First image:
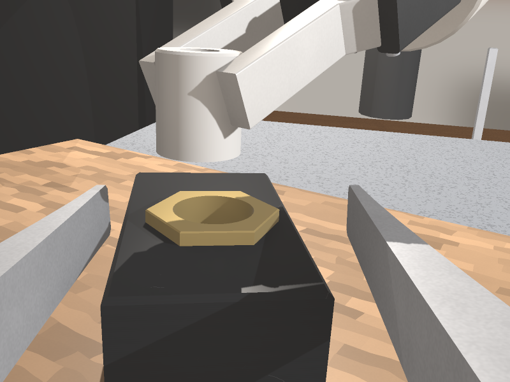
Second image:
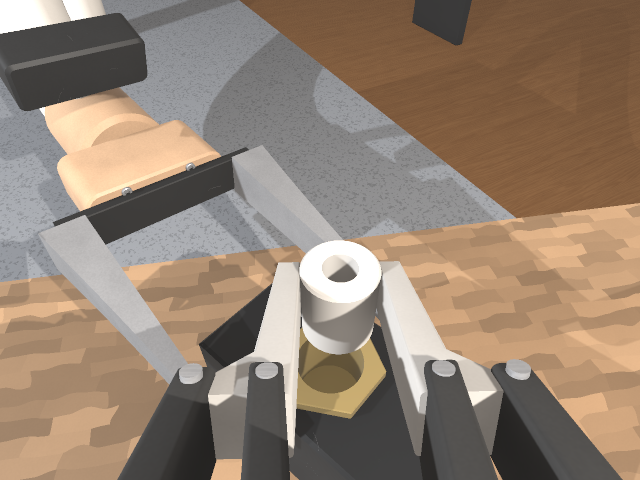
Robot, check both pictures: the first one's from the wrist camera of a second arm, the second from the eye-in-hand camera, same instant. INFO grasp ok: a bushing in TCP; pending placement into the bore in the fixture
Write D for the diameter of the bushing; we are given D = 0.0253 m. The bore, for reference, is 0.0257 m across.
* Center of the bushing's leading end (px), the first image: [198, 151]
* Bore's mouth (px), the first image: [213, 208]
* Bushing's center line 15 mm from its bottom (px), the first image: [199, 101]
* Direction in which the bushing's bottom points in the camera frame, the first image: [-0.05, 0.95, 0.31]
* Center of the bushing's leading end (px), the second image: [337, 322]
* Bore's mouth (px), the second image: [330, 361]
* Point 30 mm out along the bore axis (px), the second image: [331, 315]
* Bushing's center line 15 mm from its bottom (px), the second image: [338, 296]
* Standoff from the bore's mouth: 19.1 mm
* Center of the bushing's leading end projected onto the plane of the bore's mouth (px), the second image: [336, 350]
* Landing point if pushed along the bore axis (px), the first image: [198, 210]
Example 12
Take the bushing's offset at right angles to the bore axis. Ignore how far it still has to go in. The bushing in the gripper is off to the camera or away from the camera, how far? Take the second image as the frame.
Away from the camera, 4.7 mm.
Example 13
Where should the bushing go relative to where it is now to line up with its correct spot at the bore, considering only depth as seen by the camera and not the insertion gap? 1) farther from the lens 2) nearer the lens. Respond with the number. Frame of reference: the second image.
2
